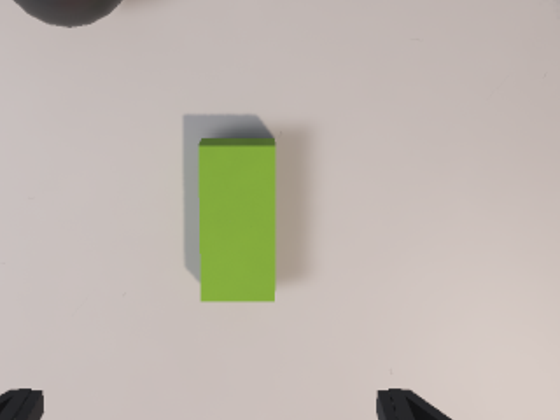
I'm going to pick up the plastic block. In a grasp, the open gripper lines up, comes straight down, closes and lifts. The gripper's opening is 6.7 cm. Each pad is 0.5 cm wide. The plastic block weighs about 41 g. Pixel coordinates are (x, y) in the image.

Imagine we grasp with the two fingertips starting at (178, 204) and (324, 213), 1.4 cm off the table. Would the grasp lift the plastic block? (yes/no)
yes
